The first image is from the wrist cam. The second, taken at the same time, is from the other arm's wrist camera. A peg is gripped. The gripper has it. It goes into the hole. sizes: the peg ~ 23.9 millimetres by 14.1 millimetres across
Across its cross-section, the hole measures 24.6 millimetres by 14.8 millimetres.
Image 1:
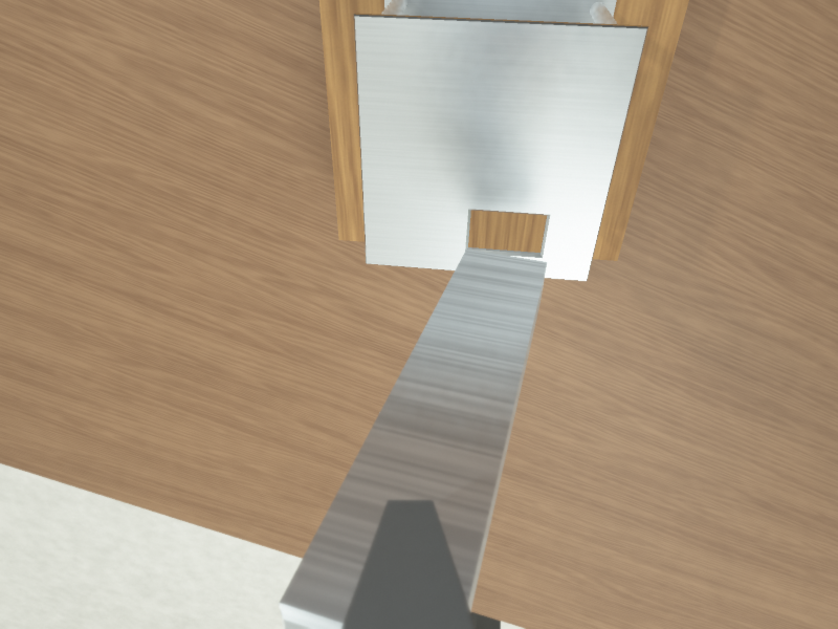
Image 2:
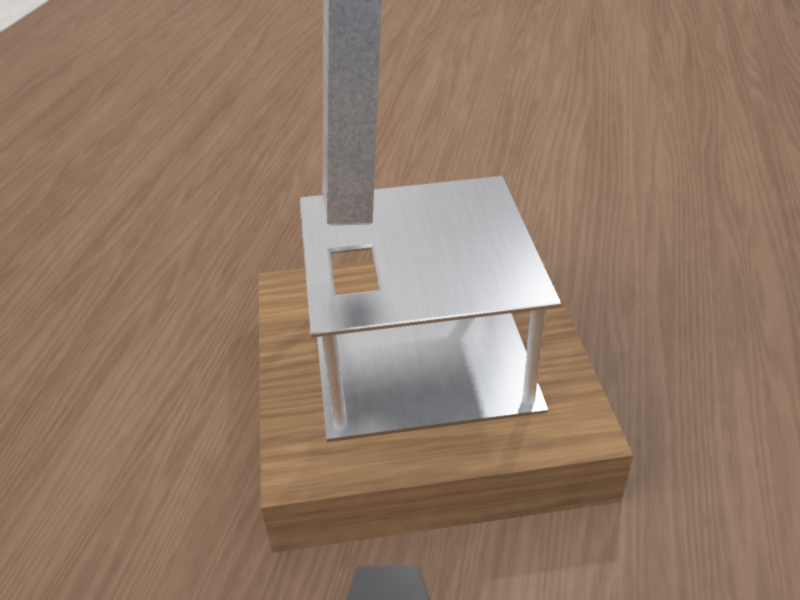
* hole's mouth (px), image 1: (506,234)
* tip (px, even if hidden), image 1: (504,274)
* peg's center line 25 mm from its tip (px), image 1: (488,316)
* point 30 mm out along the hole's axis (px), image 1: (506,286)
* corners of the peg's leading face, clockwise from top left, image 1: (470,251), (543,263), (537,298), (467,285)
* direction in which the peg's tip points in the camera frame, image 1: [0.28, -0.50, 0.82]
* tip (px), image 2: (346,211)
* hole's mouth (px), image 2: (354,268)
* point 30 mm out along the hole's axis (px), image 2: (347,194)
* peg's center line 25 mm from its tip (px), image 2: (348,135)
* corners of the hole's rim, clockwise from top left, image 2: (329,249), (371,245), (379,289), (335,294)
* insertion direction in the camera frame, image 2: [0.04, 0.76, 0.65]
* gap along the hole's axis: 23 mm
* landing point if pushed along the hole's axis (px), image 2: (352,267)
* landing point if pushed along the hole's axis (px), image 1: (504,235)
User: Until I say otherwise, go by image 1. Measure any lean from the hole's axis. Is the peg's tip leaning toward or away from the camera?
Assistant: It's leaning away from the camera.
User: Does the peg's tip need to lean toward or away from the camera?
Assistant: It needs to lean toward the camera.
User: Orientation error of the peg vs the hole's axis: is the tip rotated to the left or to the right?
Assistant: right
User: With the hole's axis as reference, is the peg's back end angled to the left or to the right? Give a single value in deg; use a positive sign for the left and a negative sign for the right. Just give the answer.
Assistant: 9
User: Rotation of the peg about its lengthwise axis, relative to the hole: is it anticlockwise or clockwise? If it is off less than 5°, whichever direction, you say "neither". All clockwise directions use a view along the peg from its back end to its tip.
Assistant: neither
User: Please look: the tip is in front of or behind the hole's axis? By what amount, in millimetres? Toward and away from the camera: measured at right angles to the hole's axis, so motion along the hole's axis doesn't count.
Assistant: behind, 1 mm
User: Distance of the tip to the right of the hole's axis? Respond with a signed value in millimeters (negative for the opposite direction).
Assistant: -1
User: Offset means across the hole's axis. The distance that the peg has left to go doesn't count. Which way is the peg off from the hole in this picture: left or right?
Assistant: left
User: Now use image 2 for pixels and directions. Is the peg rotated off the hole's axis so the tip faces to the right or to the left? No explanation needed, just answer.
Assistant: left
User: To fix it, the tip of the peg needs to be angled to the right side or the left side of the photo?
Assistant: It needs to be angled to the right side.
